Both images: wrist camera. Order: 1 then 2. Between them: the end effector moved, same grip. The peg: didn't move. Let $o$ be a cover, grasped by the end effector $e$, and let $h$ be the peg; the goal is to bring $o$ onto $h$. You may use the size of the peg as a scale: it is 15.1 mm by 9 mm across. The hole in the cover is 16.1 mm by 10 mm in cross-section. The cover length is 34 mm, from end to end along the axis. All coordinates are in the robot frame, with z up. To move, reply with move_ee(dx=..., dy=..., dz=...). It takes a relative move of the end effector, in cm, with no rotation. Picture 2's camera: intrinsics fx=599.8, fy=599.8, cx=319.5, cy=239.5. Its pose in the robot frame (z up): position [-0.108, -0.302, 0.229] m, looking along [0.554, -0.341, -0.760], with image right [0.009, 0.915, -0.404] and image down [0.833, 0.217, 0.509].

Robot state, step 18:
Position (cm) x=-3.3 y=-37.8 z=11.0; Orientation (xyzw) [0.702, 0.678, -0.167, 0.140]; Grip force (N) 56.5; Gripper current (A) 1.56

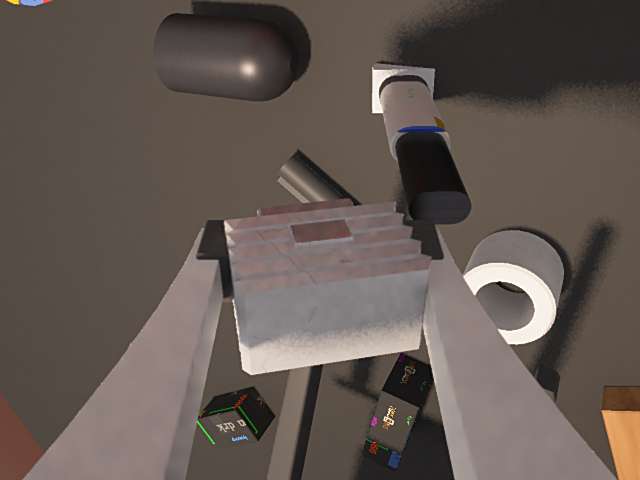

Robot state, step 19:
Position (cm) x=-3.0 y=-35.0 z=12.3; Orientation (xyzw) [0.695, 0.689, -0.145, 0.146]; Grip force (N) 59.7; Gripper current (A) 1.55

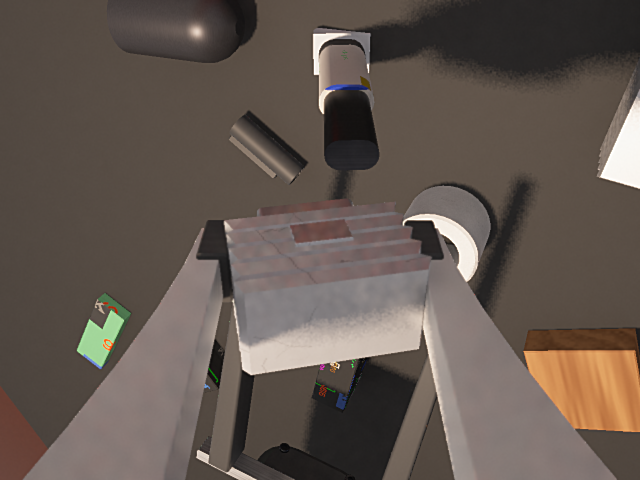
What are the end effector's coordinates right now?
x=-3.0 y=-35.0 z=12.3
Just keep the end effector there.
move_ee(dx=0.0, dy=0.0, dz=0.0)
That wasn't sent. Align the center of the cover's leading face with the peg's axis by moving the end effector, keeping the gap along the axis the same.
move_ee(dx=-0.7, dy=1.1, dz=-0.5)
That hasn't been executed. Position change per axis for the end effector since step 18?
x=0.3 y=2.8 z=1.3
